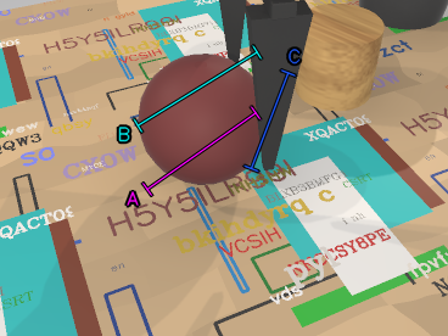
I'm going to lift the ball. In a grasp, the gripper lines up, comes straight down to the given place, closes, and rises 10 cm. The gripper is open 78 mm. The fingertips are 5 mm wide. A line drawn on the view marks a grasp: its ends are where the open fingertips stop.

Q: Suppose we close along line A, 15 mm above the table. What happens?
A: It's held firmly, and lifts cleanly.
